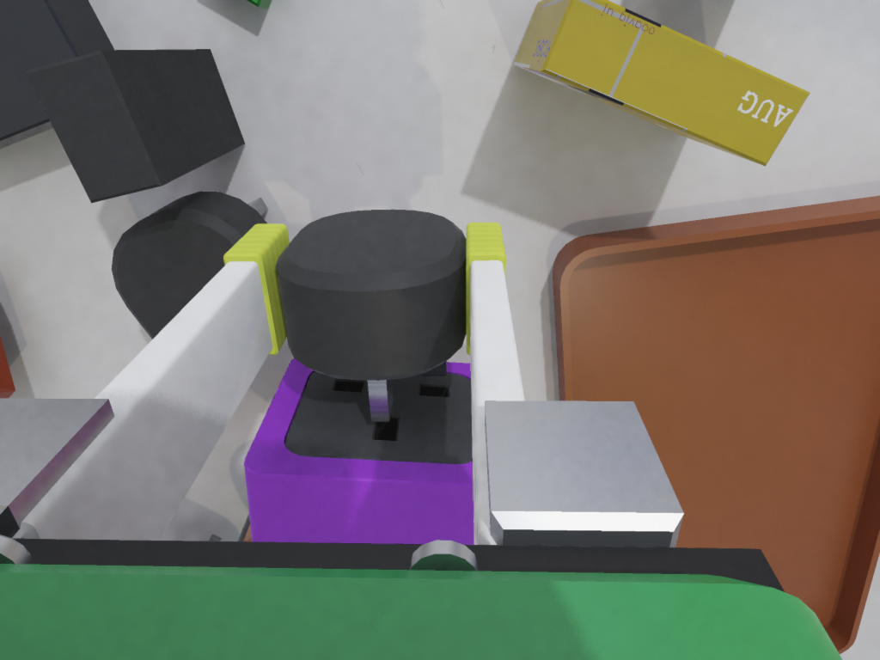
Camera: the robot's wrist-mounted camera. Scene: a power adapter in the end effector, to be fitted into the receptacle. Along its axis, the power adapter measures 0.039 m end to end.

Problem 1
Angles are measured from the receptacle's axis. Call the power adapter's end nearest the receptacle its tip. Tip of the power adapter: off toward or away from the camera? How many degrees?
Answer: Away, 2°
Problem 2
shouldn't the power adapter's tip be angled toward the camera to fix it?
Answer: yes
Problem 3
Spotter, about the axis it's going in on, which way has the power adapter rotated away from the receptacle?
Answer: Clockwise
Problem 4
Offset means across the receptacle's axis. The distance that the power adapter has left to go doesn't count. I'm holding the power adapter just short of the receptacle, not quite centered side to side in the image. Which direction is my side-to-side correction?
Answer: Rightward.
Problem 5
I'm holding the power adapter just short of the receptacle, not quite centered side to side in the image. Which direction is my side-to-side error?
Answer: Leftward.
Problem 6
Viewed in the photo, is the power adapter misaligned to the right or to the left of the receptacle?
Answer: Left
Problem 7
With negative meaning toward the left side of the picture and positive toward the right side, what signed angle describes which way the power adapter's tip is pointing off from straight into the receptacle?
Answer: +5°
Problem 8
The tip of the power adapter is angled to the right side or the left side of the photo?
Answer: It is angled to the right side.
